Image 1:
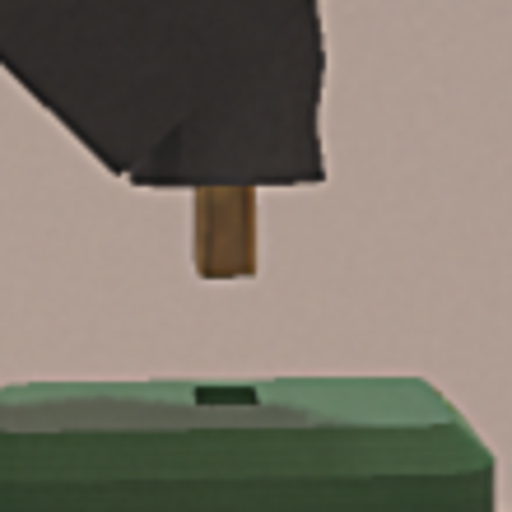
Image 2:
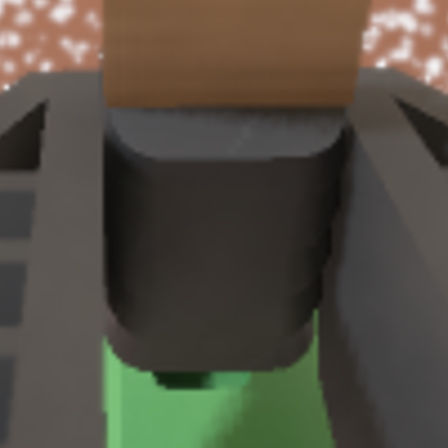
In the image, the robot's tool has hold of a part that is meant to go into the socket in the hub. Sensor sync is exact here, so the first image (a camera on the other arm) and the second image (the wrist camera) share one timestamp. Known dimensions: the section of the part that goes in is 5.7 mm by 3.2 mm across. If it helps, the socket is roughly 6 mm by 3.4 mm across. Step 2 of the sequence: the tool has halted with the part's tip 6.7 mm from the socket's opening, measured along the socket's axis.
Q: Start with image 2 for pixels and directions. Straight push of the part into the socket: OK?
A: Yes. It's lined up and straight, so push it straight in.
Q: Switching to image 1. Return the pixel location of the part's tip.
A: (225,271)
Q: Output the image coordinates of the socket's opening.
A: (225,395)
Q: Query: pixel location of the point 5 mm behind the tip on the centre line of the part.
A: (224,176)
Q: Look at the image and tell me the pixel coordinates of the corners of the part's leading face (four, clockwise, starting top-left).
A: (193,265), (251,263), (258,277), (197,279)
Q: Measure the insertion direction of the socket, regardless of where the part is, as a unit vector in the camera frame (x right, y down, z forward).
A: [0.02, 0.97, 0.23]
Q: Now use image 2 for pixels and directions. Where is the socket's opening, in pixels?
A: (201,362)
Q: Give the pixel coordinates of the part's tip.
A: (205,321)
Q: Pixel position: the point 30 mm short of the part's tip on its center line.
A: (225,89)
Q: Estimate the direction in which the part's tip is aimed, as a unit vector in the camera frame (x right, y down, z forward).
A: [0.02, 0.49, 0.87]
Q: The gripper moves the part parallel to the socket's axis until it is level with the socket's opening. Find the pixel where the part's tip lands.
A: (202,362)
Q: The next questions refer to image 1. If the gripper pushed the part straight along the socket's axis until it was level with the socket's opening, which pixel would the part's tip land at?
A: (225,395)
